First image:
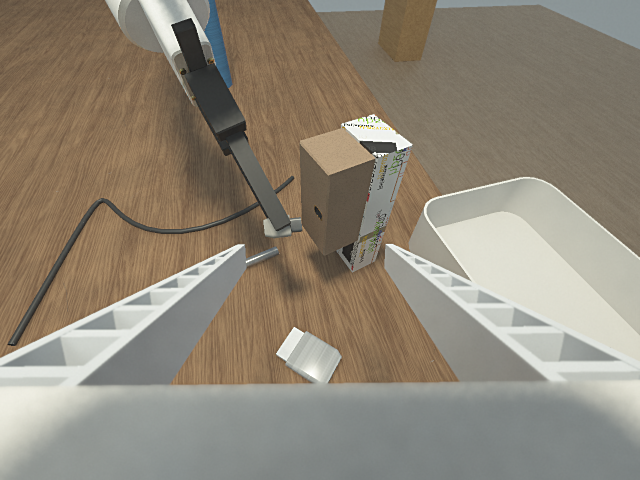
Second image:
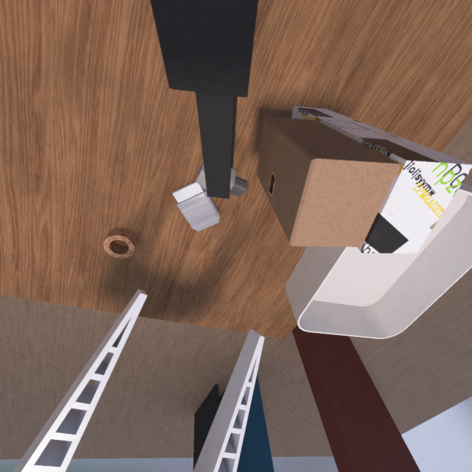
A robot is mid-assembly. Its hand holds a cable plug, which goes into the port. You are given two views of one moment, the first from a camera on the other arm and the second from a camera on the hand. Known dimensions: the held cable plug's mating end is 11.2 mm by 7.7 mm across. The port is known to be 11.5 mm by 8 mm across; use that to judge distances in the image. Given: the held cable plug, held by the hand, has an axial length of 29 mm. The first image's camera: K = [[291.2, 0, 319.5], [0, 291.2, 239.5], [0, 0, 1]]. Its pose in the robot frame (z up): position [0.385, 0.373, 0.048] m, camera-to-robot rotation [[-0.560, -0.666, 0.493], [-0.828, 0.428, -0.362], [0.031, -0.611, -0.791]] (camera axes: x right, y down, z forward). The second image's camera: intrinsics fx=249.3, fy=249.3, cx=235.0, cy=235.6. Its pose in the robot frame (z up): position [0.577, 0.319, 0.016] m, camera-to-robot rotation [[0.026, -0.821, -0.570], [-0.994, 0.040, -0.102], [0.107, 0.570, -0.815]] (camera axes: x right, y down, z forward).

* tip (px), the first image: (301, 224)
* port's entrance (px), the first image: (318, 212)
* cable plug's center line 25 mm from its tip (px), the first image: (269, 228)
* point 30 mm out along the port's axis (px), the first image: (284, 226)
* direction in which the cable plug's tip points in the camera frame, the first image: [0.99, -0.12, 0.11]
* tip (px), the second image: (243, 189)
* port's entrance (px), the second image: (271, 184)
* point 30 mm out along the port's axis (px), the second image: (223, 182)
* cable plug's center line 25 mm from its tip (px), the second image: (205, 173)
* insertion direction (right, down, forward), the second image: [0.99, 0.02, 0.14]
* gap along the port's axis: 17.4 mm
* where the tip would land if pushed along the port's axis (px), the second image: (270, 190)
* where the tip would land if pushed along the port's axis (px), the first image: (320, 216)
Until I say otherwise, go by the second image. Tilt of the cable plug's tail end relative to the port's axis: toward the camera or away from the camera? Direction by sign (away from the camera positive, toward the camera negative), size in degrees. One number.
-8
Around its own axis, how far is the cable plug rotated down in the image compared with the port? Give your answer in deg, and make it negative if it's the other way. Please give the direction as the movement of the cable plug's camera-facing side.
35
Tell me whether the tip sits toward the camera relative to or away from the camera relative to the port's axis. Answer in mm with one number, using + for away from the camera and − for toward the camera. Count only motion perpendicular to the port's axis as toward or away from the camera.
2.0
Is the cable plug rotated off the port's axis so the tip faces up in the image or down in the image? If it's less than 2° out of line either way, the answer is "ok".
down
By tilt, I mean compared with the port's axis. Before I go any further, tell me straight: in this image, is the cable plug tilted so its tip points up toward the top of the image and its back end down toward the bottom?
No
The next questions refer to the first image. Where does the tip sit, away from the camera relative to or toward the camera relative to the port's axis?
toward
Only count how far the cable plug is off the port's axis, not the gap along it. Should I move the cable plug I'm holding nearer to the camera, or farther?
I should move it farther.
